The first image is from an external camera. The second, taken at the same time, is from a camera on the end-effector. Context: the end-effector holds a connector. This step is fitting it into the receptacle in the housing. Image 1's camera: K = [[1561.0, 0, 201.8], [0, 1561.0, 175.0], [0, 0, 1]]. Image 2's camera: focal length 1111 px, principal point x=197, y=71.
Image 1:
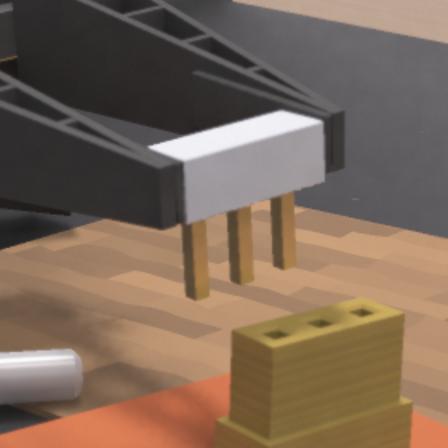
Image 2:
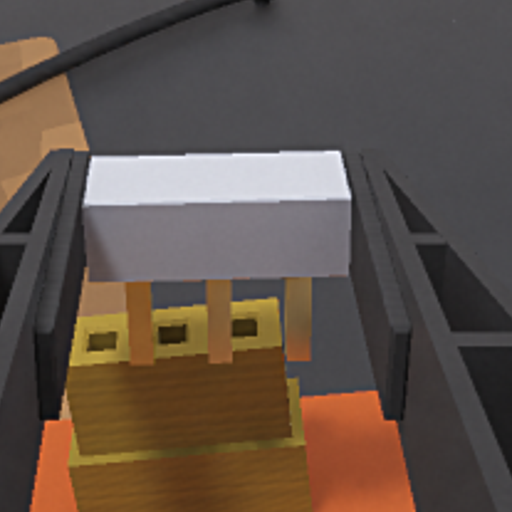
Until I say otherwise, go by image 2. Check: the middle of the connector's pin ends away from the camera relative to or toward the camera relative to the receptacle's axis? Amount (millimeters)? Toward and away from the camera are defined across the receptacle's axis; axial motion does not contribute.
toward, 15.7 mm

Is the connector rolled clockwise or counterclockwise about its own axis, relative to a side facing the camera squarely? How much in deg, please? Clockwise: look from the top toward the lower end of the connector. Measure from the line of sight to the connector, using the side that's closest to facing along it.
0°
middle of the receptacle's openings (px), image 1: x=320, y=321
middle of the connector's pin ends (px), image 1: x=242, y=281
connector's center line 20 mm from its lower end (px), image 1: x=237, y=190
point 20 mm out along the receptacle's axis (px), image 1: x=324, y=228
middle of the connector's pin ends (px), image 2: x=220, y=355
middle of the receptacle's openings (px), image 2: x=171, y=331
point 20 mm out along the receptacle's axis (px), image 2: x=154, y=233
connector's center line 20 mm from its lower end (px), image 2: x=217, y=247
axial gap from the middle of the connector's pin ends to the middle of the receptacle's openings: 6.3 mm
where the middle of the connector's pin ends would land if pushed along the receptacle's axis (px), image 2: x=224, y=386
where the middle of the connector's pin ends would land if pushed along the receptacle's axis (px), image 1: x=241, y=309

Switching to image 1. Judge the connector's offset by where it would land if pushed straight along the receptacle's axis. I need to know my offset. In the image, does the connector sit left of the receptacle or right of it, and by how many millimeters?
Left of it, 16.5 mm

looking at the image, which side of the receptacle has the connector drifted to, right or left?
left
